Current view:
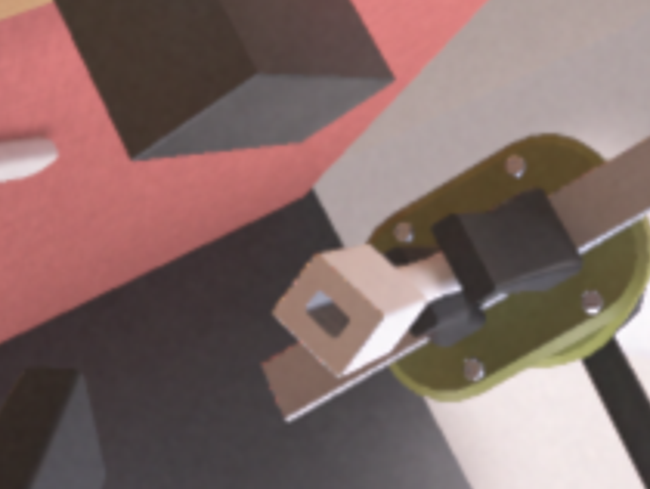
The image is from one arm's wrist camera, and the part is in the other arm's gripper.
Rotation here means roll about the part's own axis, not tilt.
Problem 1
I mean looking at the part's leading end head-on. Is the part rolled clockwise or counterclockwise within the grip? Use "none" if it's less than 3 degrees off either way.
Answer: Counterclockwise
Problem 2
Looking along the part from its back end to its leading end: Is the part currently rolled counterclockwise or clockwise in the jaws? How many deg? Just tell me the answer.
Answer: Clockwise, 22 degrees
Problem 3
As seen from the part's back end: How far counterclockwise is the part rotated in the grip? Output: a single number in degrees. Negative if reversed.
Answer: -22
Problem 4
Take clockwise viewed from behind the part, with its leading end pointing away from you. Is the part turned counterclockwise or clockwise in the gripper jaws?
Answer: Clockwise
